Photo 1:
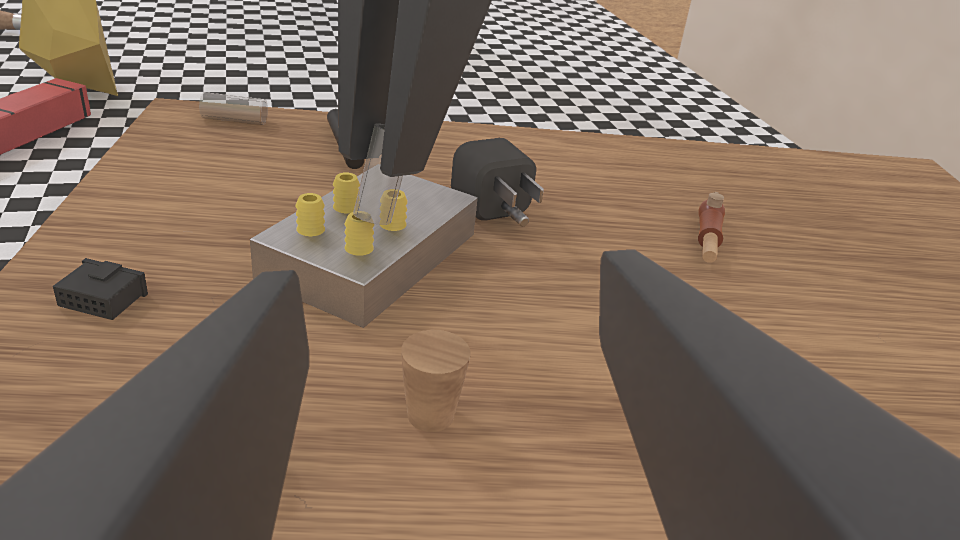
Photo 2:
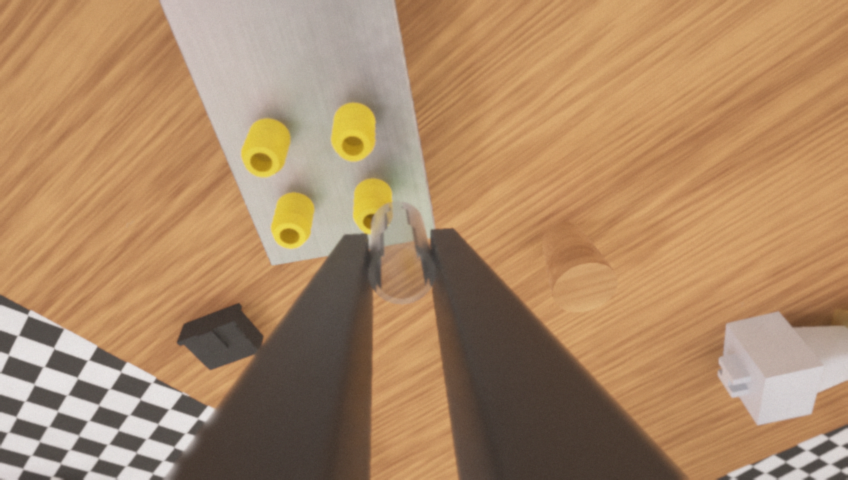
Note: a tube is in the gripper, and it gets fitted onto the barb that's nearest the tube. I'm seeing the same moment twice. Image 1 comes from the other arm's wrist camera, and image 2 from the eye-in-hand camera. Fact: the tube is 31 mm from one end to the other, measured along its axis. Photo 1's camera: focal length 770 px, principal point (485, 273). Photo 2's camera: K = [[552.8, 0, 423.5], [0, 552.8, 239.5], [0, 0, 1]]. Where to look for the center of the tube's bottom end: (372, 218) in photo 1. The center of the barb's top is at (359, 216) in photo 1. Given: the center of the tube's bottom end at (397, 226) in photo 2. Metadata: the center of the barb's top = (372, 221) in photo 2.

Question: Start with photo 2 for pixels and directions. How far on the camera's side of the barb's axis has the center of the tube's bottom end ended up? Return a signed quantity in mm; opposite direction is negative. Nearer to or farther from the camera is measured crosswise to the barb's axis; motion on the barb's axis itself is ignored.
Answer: -0.1
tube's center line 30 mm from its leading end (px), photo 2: (401, 272)
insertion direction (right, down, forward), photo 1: [-0.10, 0.83, 0.54]
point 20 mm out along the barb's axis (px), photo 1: (360, 163)
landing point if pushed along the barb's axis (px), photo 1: (371, 223)
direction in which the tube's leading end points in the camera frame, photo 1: [-0.28, 0.91, 0.31]
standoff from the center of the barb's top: 2.0 mm
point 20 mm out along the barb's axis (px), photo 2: (372, 273)
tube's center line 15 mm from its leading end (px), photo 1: (382, 175)
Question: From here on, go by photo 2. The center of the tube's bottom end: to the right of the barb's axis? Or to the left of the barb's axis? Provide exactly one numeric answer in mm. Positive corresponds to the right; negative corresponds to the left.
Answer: 6.1
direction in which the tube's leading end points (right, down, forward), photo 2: [-0.07, -0.32, 0.94]
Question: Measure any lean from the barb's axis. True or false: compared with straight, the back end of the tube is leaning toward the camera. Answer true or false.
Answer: true
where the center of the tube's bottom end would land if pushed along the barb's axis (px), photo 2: (397, 221)
